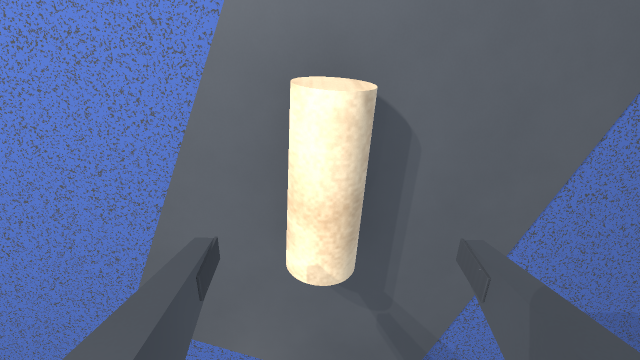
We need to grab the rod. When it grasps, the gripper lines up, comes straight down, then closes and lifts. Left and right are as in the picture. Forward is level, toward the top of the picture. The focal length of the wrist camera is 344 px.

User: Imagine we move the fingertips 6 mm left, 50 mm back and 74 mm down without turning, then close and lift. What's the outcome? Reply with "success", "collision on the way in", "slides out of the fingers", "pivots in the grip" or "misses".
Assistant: success

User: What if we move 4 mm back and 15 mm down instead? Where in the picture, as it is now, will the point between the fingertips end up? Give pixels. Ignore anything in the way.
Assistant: [336, 234]
